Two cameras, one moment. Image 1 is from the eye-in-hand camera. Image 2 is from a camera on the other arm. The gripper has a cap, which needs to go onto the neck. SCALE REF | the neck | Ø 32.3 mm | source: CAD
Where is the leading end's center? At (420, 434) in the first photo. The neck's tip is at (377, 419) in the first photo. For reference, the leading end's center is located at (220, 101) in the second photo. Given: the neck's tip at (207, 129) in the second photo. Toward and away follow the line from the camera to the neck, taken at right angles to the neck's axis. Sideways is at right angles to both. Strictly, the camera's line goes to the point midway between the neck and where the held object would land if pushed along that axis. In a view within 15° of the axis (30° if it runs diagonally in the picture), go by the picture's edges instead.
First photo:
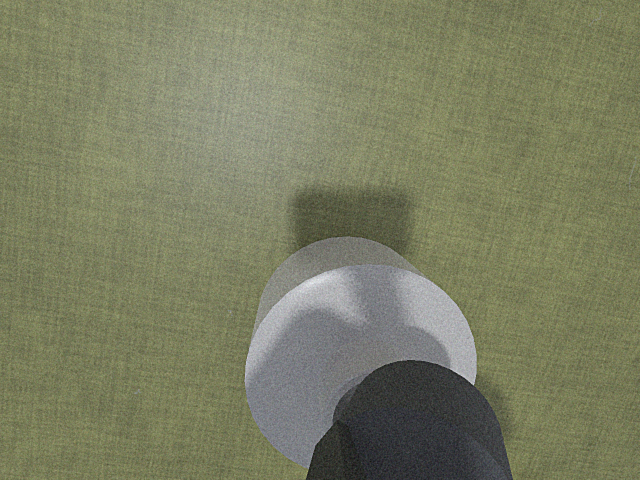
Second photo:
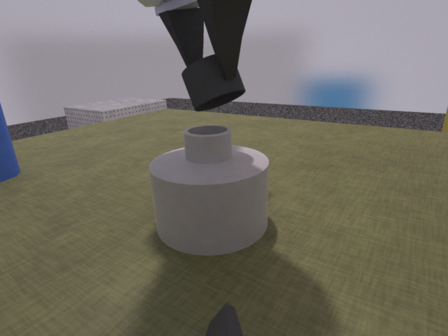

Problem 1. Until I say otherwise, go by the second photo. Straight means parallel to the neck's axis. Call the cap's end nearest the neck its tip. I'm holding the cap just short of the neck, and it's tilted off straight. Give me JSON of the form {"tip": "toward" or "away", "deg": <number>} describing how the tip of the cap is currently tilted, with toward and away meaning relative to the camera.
{"tip": "toward", "deg": 19}
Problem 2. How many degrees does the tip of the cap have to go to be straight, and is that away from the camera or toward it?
19°, away from the camera
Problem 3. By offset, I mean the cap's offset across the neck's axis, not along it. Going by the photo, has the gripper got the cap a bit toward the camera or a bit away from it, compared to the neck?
A bit away from the camera, 6.0 mm.
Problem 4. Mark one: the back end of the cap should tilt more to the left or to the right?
right
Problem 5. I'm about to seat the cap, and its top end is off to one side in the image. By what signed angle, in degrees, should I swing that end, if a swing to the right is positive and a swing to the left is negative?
18°
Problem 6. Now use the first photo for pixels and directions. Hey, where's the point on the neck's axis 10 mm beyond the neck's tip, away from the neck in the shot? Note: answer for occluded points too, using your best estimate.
(386, 445)
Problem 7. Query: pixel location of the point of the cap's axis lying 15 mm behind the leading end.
(414, 474)
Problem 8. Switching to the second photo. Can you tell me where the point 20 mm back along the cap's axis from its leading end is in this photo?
(209, 72)
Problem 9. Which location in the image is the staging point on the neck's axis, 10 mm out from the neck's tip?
(206, 114)
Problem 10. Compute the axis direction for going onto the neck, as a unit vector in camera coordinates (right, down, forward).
[0.03, 0.94, 0.35]
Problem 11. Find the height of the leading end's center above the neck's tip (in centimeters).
1.76 cm
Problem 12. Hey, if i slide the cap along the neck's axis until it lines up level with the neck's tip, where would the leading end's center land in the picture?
(221, 127)
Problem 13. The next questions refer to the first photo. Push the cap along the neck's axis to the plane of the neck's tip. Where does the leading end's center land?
(399, 390)
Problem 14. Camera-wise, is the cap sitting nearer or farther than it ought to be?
nearer
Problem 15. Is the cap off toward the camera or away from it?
toward
